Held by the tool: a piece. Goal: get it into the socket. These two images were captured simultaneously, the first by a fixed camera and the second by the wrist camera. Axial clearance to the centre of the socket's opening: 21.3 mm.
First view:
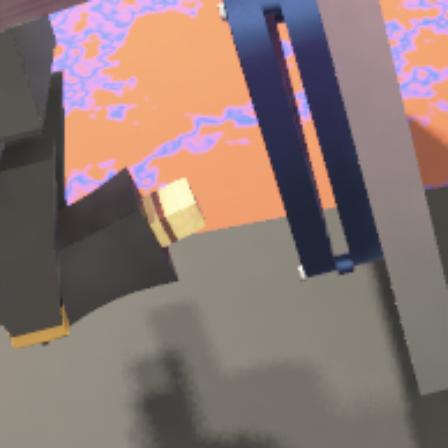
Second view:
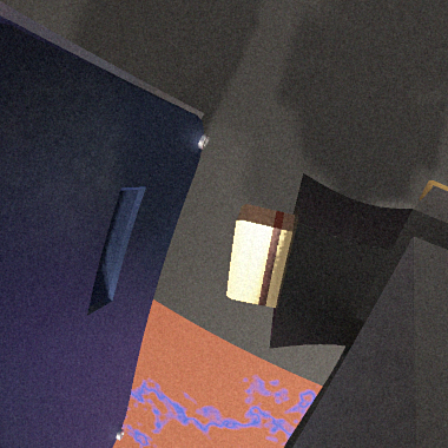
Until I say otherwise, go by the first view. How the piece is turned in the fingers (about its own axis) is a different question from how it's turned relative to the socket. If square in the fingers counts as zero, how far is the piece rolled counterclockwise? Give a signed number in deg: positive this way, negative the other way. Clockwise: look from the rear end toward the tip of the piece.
-1
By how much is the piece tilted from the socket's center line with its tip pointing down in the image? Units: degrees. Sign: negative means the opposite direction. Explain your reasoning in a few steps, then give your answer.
Tip at (196, 201)
30 mm back along its center line: (84, 254)
If it were straight, that would be at (75, 230)
The difference has a component of 25.7 px down in the image
At about 4.1 px/mm, that's 25.7 / 4.1 = 6.3 mm
Its rear end leans asin(6.3 / 30) = 12° that way, so its tip points up in the image
Answer: -12
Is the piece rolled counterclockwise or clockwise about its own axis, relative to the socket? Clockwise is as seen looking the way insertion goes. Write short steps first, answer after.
Across its tip, its midline runs from (190, 190) to (201, 211)
Matched to the socket, that would run from (191, 192) to (200, 209)
So it's rolled about 26° counterclockwise
Answer: counterclockwise
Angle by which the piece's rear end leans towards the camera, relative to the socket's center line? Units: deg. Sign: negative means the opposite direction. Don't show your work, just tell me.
2
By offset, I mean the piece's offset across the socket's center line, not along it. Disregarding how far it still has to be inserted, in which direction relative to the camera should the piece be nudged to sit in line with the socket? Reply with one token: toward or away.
toward
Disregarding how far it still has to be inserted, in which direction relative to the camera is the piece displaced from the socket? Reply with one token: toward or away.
away
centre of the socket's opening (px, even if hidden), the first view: (262, 117)
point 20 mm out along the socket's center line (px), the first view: (182, 137)
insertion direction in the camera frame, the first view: [0.96, -0.25, 0.13]
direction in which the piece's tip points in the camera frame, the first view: [0.88, -0.45, 0.13]
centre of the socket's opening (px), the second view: (114, 250)
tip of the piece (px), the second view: (233, 252)
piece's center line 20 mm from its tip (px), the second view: (318, 270)
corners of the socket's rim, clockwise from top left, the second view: (122, 192), (142, 191), (111, 298), (90, 310)
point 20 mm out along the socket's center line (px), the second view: (198, 293)
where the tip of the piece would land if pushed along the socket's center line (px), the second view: (154, 213)
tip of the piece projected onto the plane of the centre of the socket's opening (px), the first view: (280, 180)
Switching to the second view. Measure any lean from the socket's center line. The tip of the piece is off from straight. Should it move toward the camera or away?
away
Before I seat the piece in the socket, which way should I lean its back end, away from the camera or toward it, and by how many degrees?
Toward the camera, by 4 degrees.
